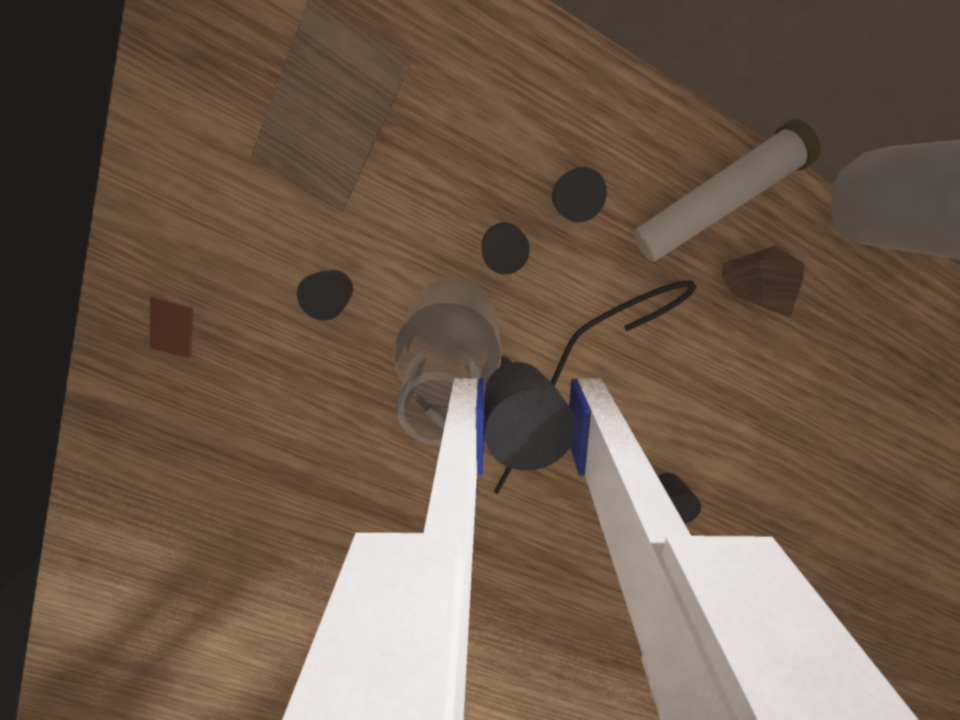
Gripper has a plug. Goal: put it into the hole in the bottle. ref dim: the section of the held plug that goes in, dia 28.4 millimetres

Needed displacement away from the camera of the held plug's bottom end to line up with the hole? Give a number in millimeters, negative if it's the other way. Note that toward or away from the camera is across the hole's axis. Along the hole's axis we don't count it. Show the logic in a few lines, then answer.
Leading end at (515, 390), hole at (437, 410)
Gap along the axis ≈ 10.7 mm
Pushed straight in, it lands at (513, 379)
Its miss has a component of 32.1 px toward the camera
Scale that way ≈ 2.14 px/mm
Offset = 32.1 / 2.14 = 15.0 mm
=> 15.0
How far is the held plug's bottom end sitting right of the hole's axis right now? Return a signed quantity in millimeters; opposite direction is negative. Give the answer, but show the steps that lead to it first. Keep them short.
Leading end at (515, 390), hole at (437, 410)
Gap along the axis ≈ 10.7 mm
Pushed straight in, it lands at (513, 379)
Its miss has a component of 75.7 px right
Scale that way ≈ 2.38 px/mm
Offset = 75.7 / 2.38 = 31.8 mm
=> 31.8
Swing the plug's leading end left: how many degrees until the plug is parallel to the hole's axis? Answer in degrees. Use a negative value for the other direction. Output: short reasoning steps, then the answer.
Leading end at (515, 390)
30 mm back along its center line: (530, 429)
If it were straight, that would be at (523, 430)
The difference has a component of 6.8 px right
At about 3.04 px/mm, that's 6.8 / 3.04 = 2.2 mm
Its rear end leans asin(2.2 / 30) = 4° that way, so its leading end points left
=> -4
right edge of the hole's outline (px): (471, 411)
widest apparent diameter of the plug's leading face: 62 px
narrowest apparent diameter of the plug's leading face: 55 px
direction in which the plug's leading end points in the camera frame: [-0.08, -0.38, 0.92]
